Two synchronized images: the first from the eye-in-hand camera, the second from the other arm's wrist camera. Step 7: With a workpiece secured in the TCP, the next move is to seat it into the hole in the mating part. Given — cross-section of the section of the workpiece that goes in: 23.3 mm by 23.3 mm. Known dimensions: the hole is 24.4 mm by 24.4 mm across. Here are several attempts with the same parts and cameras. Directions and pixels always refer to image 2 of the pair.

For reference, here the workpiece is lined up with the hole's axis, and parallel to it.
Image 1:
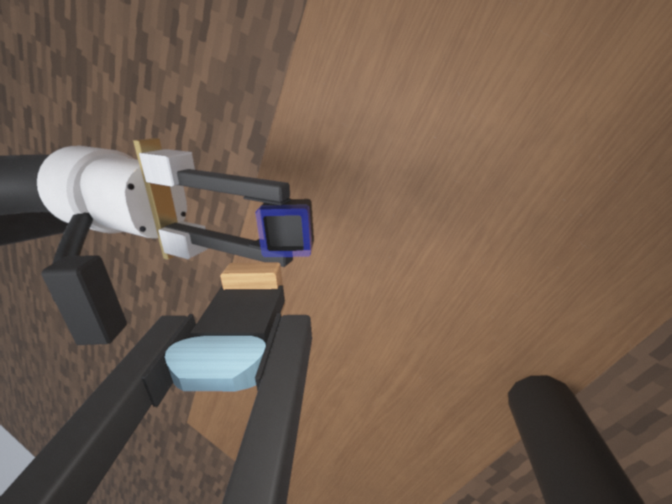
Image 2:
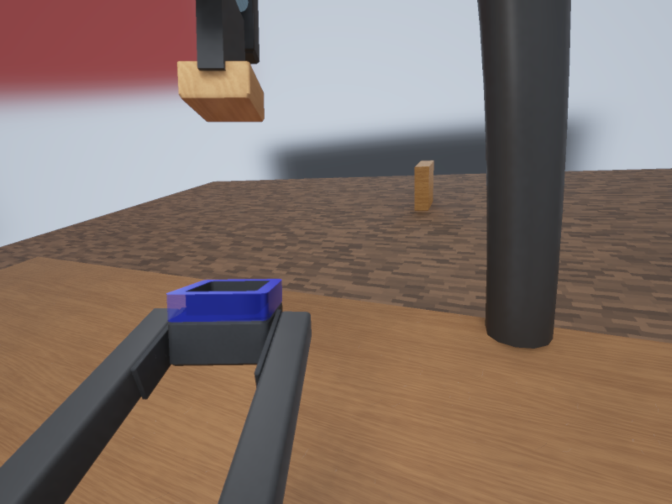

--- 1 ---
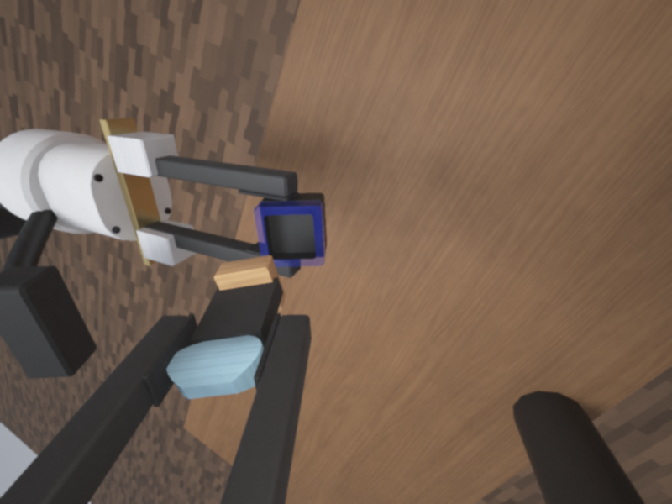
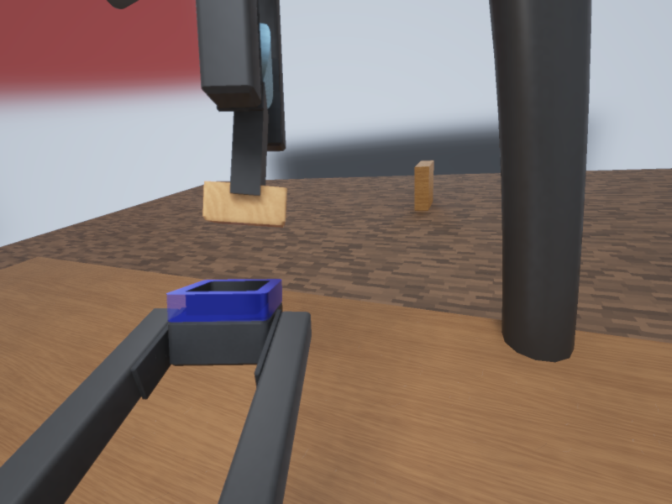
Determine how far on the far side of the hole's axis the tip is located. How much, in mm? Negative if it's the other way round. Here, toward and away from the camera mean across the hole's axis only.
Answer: -16.2

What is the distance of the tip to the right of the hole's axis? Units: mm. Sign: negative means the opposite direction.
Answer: 6.3

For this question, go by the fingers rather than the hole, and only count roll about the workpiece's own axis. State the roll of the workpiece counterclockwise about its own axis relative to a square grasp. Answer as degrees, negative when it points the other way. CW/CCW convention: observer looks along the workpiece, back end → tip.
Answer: 9.1

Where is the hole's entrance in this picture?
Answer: (231,285)

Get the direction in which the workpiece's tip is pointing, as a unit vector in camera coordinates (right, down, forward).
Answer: [-0.06, 1.00, 0.05]

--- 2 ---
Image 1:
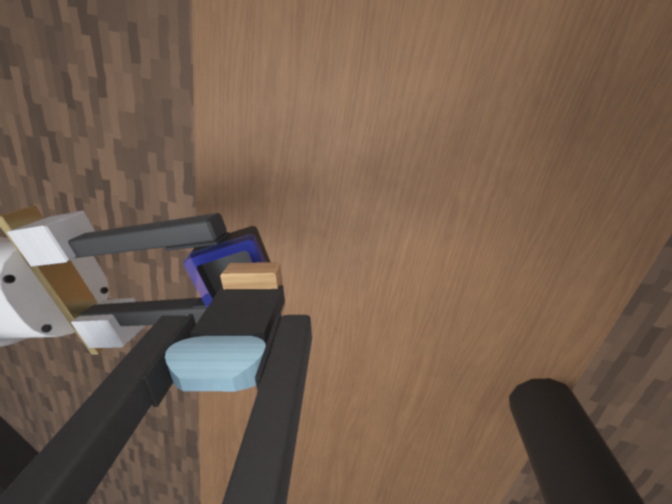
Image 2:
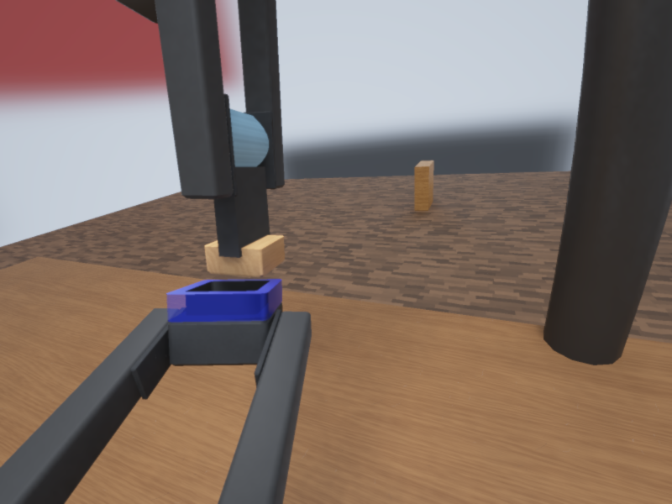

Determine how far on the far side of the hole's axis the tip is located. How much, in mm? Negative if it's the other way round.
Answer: 10.7

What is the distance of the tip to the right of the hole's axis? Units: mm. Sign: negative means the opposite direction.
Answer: 6.6

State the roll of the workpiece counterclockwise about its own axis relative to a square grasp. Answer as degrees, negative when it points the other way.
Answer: 0.0

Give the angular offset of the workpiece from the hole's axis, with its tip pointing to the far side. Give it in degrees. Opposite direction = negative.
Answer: 11.9

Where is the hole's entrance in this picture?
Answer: (231,285)

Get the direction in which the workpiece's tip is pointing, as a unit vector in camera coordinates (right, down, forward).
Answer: [0.00, 0.96, 0.28]

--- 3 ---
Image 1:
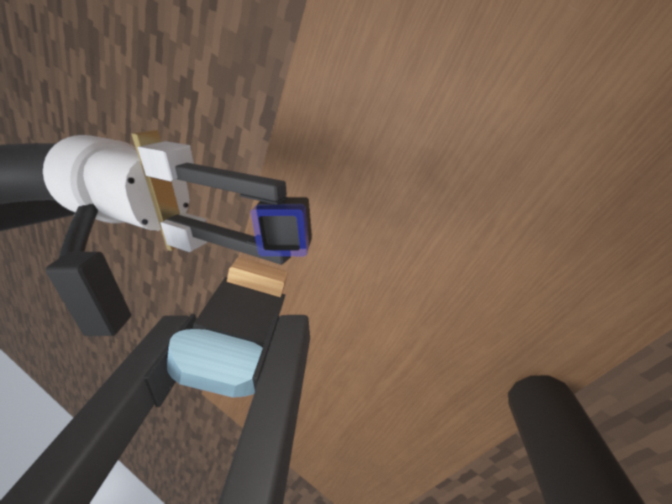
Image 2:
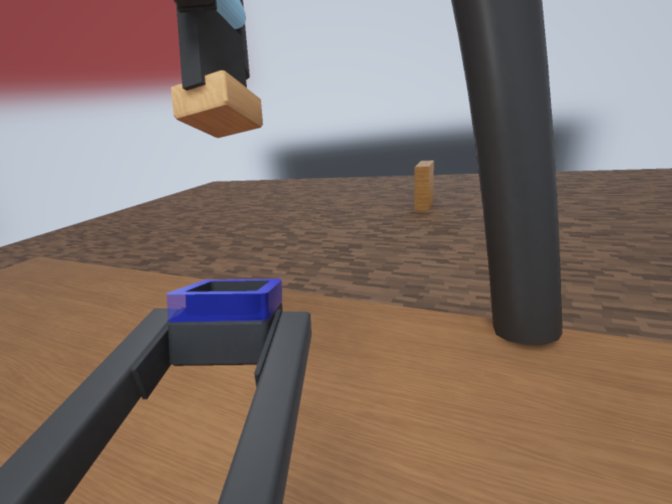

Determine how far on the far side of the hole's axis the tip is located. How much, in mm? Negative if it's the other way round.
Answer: 6.6

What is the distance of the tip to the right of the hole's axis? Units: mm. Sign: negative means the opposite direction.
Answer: -1.8

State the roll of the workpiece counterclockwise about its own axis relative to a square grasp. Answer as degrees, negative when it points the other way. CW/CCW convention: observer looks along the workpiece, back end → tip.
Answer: -19.9

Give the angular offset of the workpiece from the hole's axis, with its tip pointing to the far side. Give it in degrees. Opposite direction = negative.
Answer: -4.2

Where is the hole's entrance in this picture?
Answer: (231,285)

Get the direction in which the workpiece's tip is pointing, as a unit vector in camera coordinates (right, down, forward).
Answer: [0.08, 1.00, 0.02]

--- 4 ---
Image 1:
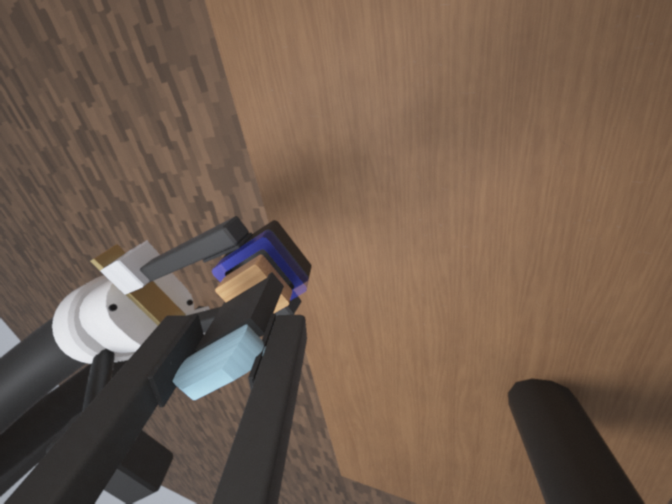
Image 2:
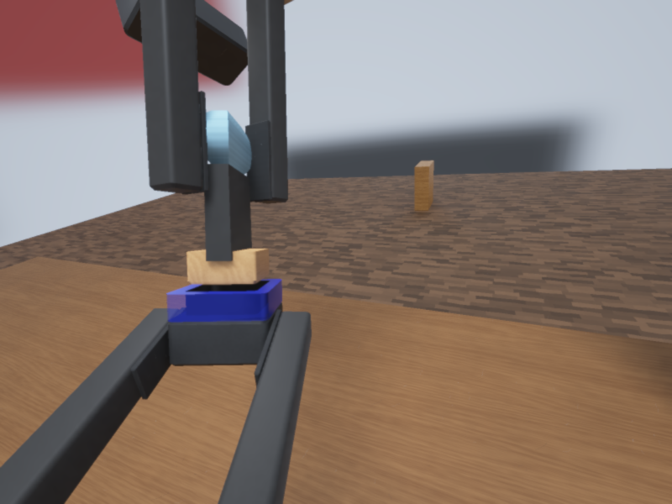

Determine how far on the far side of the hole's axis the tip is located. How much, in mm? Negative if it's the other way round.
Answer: -0.3

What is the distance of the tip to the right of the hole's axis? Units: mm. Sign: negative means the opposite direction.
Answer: 0.4

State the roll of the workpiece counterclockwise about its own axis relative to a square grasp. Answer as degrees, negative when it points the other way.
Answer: 31.7

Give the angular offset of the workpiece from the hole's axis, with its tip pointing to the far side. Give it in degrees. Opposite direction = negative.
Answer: 0.0

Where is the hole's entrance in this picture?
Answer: (231,285)

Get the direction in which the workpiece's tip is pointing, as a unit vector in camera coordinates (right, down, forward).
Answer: [0.01, 1.00, 0.07]
